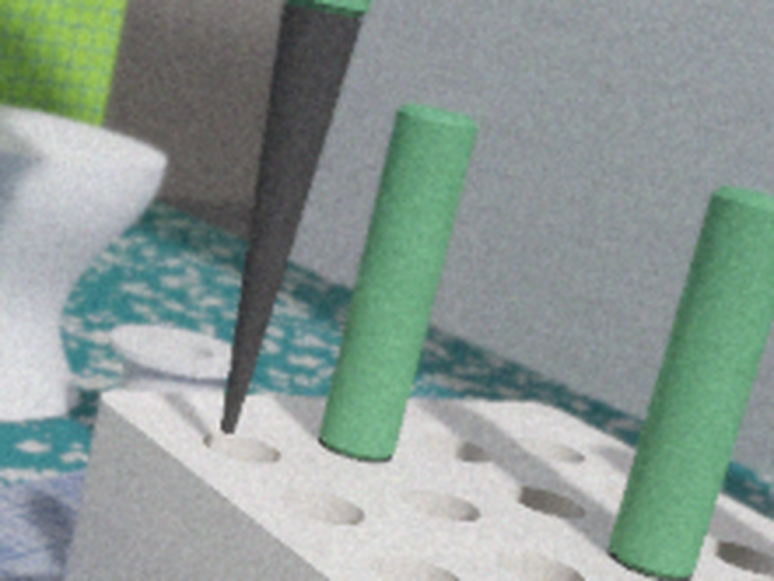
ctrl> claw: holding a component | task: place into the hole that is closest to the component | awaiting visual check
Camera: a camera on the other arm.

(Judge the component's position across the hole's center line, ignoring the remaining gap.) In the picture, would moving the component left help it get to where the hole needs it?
No
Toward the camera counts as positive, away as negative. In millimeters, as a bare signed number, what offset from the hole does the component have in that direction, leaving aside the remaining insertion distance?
4
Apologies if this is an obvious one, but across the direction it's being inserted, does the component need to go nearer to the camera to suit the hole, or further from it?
further
